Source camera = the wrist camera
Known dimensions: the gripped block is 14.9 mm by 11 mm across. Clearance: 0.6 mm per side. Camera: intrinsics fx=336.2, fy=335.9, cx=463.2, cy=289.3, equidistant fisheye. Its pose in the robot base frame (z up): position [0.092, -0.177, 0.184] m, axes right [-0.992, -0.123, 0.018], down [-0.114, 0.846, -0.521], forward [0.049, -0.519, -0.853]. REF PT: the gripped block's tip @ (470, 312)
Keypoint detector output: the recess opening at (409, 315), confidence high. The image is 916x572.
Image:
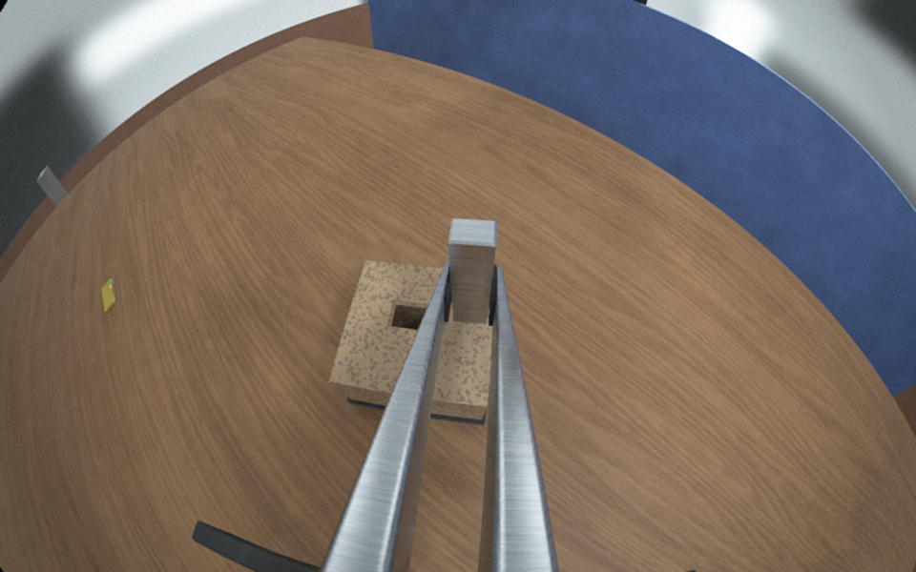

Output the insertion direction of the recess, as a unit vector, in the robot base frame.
[0.00, 0.00, -1.00]
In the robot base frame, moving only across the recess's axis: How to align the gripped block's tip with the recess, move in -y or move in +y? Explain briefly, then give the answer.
Move right ≈ -28.8 mm, along [-0.97, -0.24, 0.00]
Move away from the camera ≈ 5.5 mm, along [0.24, -0.97, 0.00]
y: -28.8 × -0.24 + 5.5 × -0.97 = 1.6 mm
Final answer: +y
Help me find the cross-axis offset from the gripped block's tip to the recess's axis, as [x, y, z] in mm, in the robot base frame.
[29.3, 1.7, 0.0]
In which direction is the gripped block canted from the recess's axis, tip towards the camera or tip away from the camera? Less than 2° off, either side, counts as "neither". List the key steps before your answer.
Tip at (470, 312)
50 mm back along its center line: (473, 240)
If it were straight, that would be at (476, 242)
The difference has a component of 2.2 px away from the camera
At about 2.36 px/mm, that's 2.2 / 2.36 = 0.9 mm
Its top leans asin(0.9 / 50) = 1° that way, so its tip points towards the camera
Final answer: neither
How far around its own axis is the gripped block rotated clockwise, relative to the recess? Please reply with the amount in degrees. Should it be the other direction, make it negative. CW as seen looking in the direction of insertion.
-2
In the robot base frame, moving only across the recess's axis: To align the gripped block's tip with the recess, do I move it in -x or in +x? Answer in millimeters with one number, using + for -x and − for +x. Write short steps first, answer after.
Move right ≈ -28.8 mm, along [-0.97, -0.24, 0.00]
Move away from the camera ≈ 5.5 mm, along [0.24, -0.97, 0.00]
x: -28.8 × -0.97 + 5.5 × 0.24 = 29.3 mm
Final answer: -29.3
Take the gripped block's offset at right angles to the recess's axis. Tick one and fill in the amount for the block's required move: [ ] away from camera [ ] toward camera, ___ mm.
Away from camera, 5.5 mm
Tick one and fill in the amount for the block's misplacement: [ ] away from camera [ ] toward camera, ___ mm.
Toward camera, 5.5 mm
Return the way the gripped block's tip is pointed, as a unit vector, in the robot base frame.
[-0.02, 0.01, -1.00]
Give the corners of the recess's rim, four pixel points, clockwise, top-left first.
(395, 302), (427, 306), (423, 329), (390, 324)
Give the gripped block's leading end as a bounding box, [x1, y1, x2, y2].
[455, 302, 486, 323]
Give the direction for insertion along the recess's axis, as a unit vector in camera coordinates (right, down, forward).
[-0.02, 0.52, 0.85]
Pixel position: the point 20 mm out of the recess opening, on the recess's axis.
(403, 294)
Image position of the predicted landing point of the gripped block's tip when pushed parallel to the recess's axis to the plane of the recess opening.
(470, 320)
